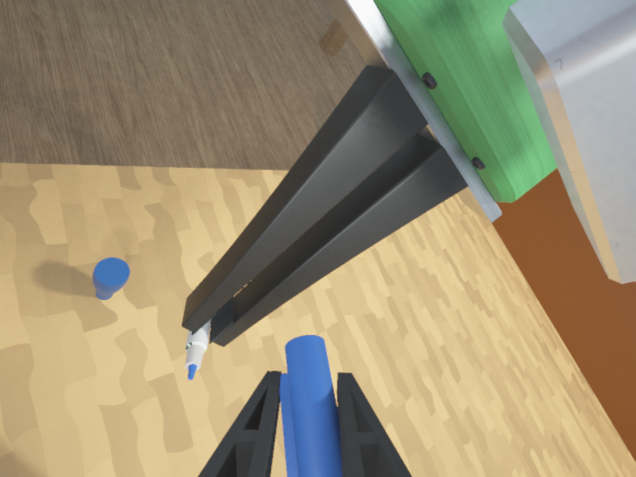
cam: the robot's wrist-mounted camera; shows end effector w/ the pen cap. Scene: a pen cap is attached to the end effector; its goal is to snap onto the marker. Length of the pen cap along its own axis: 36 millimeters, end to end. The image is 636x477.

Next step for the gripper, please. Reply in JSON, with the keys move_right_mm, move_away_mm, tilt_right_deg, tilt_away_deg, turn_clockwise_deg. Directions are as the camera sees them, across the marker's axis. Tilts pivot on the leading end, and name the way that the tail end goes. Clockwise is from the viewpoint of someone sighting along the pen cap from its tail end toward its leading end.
{"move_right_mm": -34.6, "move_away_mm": 39.6, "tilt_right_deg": -3, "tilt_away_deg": -14, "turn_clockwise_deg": 0}
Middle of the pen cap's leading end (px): (304, 343)
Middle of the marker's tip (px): (190, 378)
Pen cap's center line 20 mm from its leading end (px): (316, 423)
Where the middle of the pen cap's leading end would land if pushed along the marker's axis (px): (298, 299)
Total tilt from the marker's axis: 14.7°
